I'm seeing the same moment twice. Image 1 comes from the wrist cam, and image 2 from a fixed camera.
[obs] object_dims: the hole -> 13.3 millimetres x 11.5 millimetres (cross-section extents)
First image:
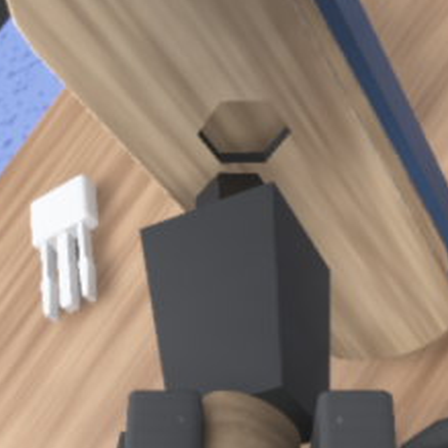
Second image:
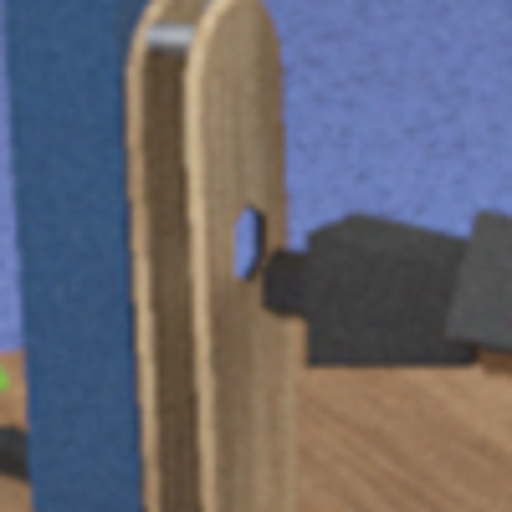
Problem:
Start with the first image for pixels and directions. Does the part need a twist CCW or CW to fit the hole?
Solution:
It needs a 4° twist CCW.
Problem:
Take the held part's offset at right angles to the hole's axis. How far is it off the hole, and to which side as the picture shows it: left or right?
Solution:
2.0 mm to the left
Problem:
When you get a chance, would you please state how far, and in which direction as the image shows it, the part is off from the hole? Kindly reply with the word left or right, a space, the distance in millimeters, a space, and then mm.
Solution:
left 2.0 mm
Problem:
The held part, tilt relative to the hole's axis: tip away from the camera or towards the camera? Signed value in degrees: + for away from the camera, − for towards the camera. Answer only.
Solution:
-1
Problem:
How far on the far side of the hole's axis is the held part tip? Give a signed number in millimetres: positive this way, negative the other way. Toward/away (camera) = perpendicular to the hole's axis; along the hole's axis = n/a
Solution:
+6.0
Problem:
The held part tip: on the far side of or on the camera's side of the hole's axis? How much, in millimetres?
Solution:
6.0 mm to the far side
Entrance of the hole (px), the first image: (244, 133)
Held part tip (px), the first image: (235, 195)
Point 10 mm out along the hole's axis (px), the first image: (248, 186)
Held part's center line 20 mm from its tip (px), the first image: (244, 312)
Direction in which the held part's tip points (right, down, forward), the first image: [-0.06, -0.88, 0.48]
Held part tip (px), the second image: (273, 282)
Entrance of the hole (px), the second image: (250, 243)
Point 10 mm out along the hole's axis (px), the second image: (307, 248)
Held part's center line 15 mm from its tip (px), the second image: (360, 292)
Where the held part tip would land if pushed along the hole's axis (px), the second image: (239, 279)
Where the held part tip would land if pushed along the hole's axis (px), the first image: (232, 165)
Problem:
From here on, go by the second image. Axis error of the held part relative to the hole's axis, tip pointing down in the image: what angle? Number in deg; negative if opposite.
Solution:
-1
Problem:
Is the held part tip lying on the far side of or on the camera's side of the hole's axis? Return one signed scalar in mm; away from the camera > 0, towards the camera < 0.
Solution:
-2.9
